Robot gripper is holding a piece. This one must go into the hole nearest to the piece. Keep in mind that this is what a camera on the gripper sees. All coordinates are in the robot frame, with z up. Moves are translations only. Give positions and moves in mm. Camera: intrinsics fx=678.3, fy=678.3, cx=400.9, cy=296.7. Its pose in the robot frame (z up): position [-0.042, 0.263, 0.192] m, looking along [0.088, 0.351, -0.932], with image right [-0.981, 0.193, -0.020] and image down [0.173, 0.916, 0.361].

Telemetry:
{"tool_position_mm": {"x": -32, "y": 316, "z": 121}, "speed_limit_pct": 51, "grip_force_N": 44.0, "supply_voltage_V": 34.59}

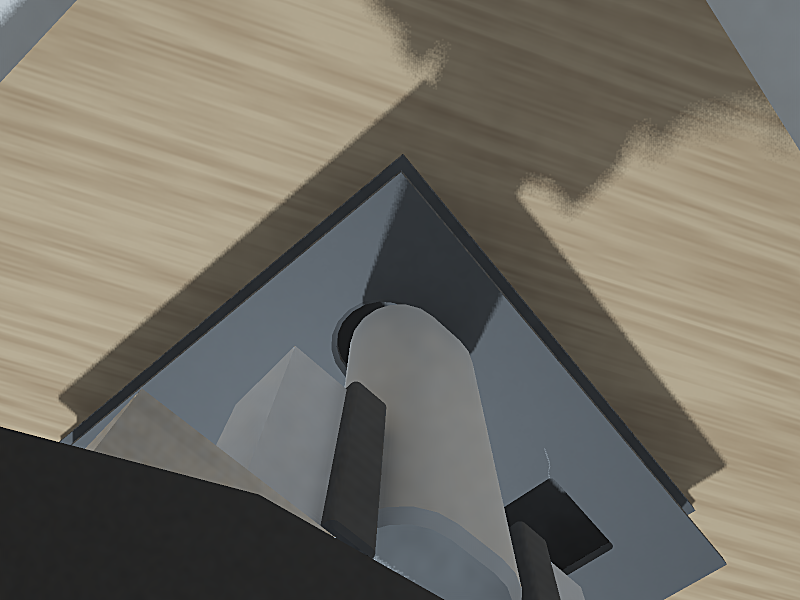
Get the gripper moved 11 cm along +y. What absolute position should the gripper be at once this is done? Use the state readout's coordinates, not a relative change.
{"x": -32, "y": 426, "z": 121}

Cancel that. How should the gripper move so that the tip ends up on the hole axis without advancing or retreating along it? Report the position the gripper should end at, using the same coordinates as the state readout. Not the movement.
{"x": -28, "y": 319, "z": 121}
